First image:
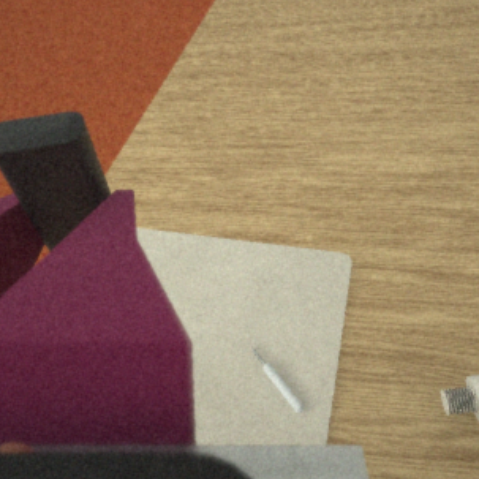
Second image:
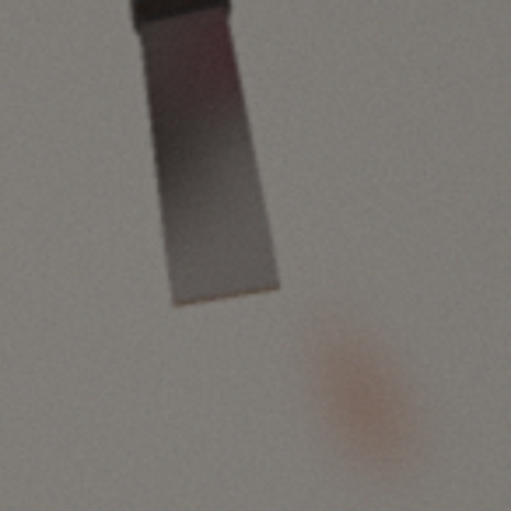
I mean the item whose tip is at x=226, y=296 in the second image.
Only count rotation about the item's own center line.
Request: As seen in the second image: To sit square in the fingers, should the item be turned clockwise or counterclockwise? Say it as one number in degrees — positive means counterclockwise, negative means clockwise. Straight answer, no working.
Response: 11.8
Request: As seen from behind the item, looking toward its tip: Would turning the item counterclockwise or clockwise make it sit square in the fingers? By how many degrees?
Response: 11.8° clockwise
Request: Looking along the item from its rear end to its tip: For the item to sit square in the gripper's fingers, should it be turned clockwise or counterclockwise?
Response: clockwise
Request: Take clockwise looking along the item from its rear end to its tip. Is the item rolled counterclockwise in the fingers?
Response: yes
